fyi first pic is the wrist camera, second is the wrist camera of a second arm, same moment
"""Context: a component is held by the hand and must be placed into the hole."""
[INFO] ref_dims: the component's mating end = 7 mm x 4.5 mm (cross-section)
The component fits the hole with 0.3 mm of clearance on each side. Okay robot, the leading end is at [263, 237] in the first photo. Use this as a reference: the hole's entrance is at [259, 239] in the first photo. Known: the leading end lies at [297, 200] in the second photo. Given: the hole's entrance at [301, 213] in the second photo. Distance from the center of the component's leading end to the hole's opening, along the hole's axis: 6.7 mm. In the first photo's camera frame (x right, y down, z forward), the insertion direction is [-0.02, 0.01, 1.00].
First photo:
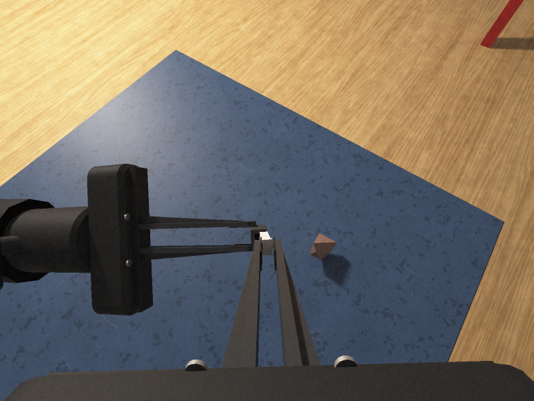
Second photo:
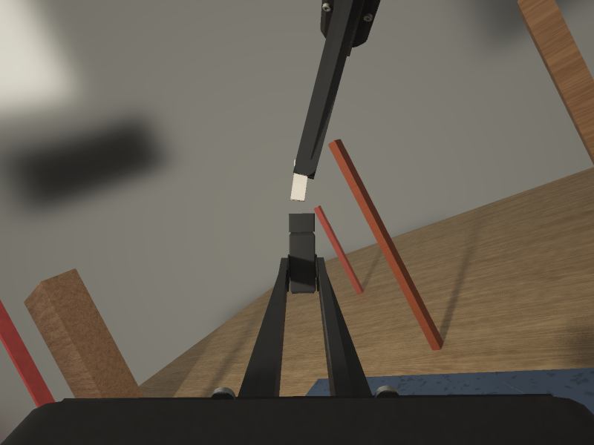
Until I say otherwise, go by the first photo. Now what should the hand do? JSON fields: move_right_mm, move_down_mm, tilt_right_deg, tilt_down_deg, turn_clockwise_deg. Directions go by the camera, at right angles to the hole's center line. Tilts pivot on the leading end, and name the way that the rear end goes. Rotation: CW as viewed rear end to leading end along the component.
{"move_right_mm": -2.8, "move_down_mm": 2.2, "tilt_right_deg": -5, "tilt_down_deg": -9, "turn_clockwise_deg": 0}

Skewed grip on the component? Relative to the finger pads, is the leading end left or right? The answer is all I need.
Left
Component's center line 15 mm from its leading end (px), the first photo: [266, 244]
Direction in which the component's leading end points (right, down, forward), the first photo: [-0.11, -0.14, 0.98]
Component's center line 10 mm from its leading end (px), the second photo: [300, 181]
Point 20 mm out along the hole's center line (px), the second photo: [300, 173]
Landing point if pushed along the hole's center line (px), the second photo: [297, 213]
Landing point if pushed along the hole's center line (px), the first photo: [263, 236]
